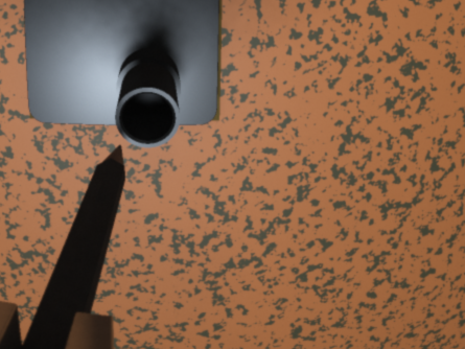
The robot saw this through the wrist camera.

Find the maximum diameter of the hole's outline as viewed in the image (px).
52 px
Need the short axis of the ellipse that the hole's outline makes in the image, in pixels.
47 px
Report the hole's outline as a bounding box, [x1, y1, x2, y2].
[121, 94, 173, 141]
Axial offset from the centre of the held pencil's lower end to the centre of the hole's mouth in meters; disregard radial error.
0.0016 m
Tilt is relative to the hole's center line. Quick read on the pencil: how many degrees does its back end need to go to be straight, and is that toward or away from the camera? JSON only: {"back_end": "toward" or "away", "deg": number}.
{"back_end": "away", "deg": 2}
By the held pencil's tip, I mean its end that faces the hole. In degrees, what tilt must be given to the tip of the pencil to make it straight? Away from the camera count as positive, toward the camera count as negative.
-2°
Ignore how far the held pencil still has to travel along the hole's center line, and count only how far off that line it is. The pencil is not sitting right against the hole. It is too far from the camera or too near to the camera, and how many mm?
Too far from the camera, by 10.7 mm.
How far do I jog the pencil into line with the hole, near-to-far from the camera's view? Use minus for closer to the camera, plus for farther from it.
-10.7 mm
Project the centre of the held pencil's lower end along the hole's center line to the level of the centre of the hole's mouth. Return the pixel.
[120, 144]
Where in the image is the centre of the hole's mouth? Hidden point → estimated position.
[147, 118]
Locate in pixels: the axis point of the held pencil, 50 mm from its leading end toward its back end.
[97, 212]
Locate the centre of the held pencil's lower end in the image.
[120, 146]
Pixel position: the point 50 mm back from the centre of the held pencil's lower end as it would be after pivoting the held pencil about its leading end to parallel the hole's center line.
[108, 220]
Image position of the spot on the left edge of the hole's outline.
[121, 115]
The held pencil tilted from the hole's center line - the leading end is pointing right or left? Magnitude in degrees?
right, 3°
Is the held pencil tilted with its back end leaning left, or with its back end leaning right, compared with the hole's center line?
left
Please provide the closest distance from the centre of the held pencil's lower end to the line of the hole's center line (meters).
0.0136 m
